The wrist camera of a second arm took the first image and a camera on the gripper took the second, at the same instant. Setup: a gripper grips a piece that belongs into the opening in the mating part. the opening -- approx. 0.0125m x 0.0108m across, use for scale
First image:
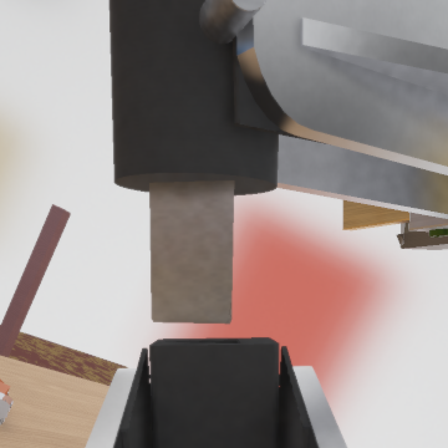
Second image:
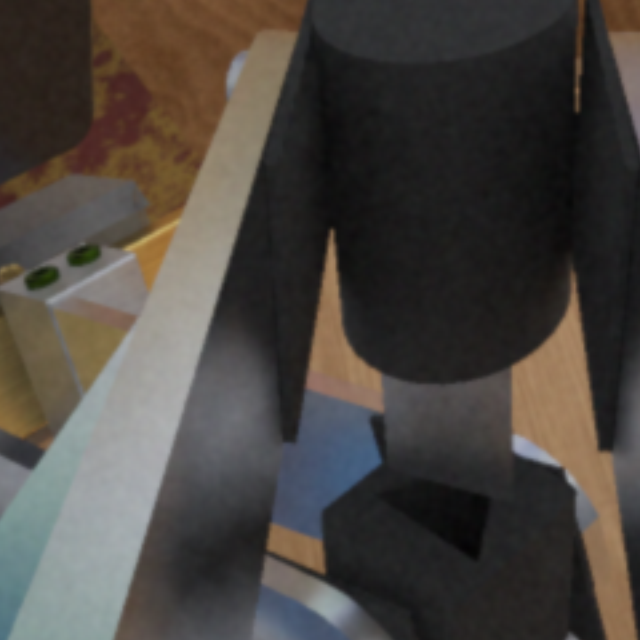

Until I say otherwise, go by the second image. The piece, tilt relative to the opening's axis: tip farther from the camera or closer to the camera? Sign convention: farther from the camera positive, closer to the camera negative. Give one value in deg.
0
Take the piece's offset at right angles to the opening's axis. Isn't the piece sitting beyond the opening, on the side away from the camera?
Yes
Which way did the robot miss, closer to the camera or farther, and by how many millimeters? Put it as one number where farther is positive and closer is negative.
+2.4 mm
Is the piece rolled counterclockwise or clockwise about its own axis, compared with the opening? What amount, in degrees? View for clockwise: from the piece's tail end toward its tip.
Counterclockwise, 18°
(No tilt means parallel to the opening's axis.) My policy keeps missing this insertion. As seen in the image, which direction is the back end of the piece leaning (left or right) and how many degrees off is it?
Left, 2 degrees
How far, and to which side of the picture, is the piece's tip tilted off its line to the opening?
2° to the right
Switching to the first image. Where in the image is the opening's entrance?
[214, 341]
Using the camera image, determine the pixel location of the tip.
[196, 322]
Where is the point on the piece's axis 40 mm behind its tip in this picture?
[197, 20]
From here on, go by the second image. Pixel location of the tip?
[463, 461]
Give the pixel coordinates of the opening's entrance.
[449, 503]
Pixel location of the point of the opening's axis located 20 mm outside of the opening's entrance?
[448, 331]
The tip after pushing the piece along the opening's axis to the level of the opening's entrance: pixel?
[463, 484]
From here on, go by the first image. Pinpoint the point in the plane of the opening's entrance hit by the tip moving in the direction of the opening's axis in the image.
[196, 341]
